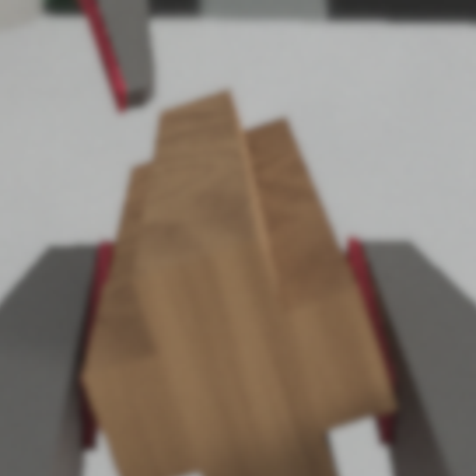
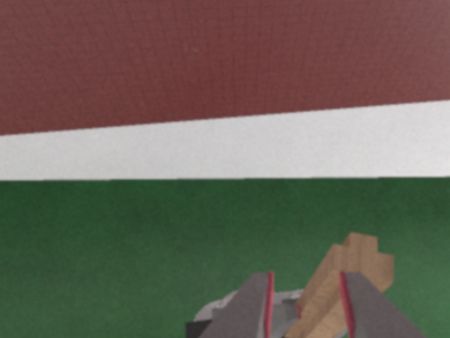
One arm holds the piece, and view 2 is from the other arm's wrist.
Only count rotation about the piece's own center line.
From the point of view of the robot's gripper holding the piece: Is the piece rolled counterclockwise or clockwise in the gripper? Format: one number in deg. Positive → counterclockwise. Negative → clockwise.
18

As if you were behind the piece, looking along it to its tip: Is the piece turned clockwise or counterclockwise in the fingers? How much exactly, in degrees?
counterclockwise, 18 degrees

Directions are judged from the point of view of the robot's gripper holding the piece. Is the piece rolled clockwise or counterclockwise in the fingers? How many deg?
counterclockwise, 18 degrees

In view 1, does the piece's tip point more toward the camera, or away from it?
away

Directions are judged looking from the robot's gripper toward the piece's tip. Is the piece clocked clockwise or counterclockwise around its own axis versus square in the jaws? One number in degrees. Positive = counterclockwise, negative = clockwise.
18
